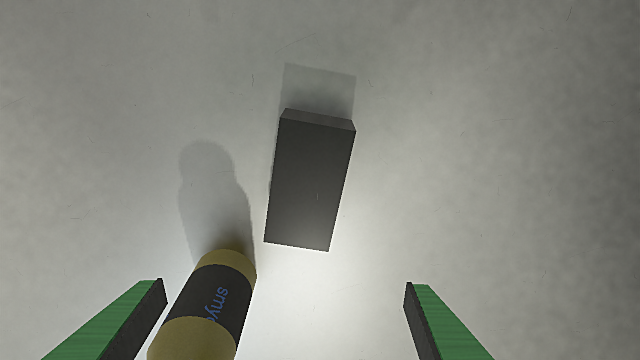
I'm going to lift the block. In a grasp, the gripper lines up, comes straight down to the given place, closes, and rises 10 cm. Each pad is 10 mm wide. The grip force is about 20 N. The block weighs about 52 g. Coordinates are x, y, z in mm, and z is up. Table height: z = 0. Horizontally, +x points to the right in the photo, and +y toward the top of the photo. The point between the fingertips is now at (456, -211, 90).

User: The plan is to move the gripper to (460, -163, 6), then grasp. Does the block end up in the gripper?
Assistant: No.
